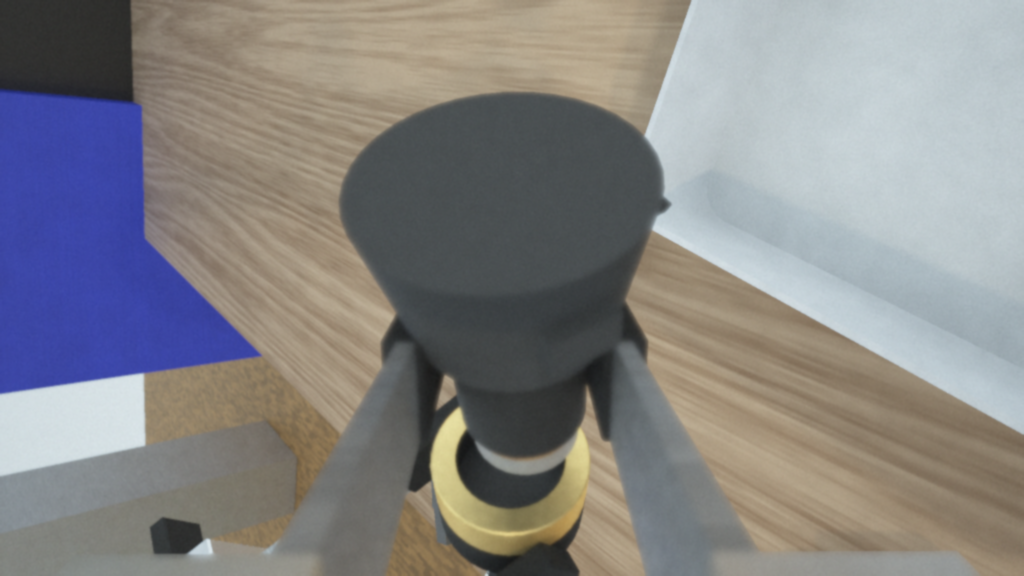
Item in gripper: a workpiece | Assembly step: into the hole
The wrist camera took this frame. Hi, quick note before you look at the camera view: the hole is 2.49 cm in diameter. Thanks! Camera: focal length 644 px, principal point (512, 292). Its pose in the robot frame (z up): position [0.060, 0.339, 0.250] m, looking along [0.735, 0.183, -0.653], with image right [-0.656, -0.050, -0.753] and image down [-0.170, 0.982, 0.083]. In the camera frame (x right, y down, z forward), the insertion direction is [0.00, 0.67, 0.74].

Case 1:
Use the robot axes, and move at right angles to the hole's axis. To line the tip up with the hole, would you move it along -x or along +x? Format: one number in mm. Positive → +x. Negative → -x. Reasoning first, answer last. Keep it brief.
Move right ≈ -3.3 mm, along [-0.66, -0.05, -0.75]
Move farther from the camera ≈ 0.6 mm, along [0.62, -0.60, -0.51]
x: -3.3 × -0.66 + 0.6 × 0.62 = 2.6 mm
=> 2.6

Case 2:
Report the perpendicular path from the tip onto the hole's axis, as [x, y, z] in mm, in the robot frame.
[2.6, -0.2, 2.2]

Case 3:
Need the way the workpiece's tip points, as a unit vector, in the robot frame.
[0.38, 0.79, -0.48]

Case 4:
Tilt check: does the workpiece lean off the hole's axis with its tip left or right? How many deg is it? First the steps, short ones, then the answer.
Tip at (526, 428)
50 mm back along its center line: (508, 258)
If it were straight, that would be at (529, 258)
The difference has a component of 21.1 px left
At about 6.57 px/mm, that's 21.1 / 6.57 = 3.2 mm
Its tail end leans asin(3.2 / 50) = 4° that way, so its tip points right
=> right, 4 degrees

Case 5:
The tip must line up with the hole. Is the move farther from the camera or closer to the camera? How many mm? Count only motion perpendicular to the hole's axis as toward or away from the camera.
farther, 0.6 mm
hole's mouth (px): (510, 455)
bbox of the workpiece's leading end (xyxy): [476, 387, 575, 474]
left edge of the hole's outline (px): (455, 455)
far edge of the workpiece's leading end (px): (525, 387)
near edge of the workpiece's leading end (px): (526, 474)
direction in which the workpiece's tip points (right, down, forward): [0.07, 0.67, 0.74]

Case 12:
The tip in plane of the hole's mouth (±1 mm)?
no
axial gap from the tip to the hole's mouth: 12.6 mm
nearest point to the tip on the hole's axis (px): (510, 426)
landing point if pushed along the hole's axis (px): (525, 457)
